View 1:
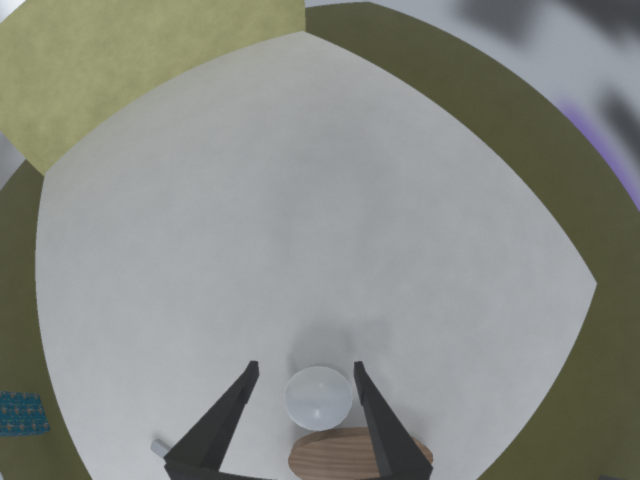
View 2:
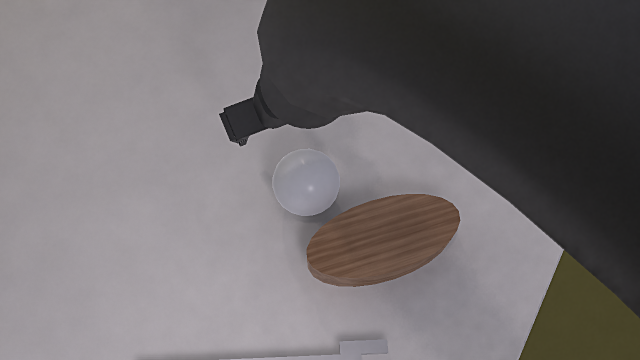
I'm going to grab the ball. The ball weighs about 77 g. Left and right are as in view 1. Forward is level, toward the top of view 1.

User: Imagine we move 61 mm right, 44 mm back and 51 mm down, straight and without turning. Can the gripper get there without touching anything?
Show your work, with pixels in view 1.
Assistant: Path of the gripper's tip: [305, 369] to [377, 409]
Height above the table: 93 mm to 42 mm
After 52 mm, a finger hits the ball at [309, 402].
Answer: No
